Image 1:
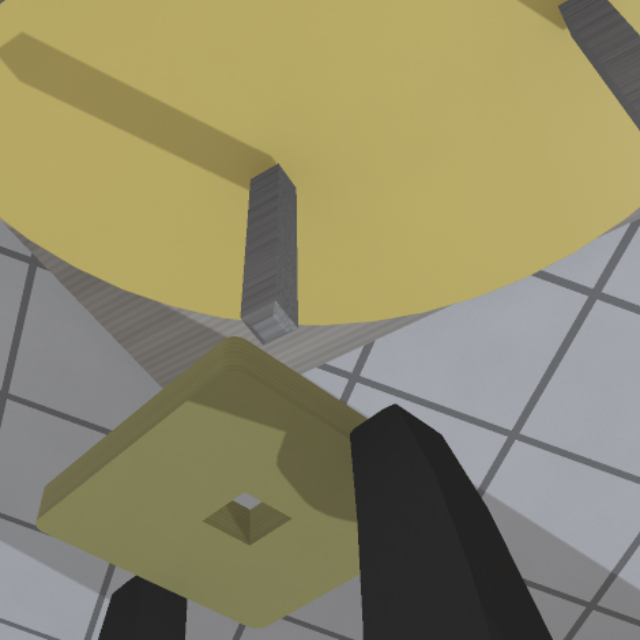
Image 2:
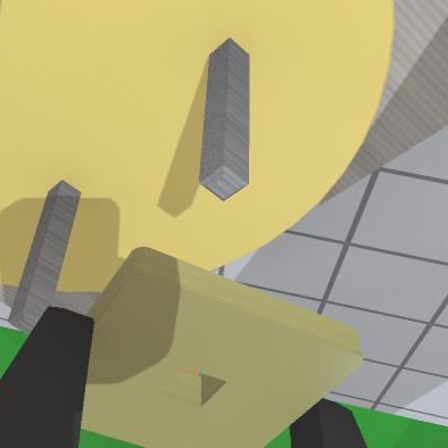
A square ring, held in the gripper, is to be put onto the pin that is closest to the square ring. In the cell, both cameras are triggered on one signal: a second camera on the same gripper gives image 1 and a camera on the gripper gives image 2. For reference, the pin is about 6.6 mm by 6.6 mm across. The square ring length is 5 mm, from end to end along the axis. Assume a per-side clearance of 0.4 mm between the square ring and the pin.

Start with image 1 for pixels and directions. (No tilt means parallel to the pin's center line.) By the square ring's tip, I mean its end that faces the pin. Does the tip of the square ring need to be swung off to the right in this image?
Yes.

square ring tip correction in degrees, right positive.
2

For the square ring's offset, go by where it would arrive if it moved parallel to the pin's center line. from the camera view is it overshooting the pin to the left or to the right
to the left

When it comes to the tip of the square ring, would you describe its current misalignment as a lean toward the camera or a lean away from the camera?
Toward

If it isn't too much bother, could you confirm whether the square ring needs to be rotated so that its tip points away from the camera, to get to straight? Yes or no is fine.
Yes

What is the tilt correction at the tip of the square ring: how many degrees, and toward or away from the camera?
4° away from the camera

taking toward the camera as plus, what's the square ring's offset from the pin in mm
+4 mm

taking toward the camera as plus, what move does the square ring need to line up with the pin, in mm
-4 mm

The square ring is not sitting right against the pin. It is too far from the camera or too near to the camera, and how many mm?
Too near to the camera, by 4 mm.

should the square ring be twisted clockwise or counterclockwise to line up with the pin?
clockwise

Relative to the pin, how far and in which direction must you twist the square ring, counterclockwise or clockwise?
Twist it 14° clockwise.

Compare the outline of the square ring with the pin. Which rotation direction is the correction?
Clockwise
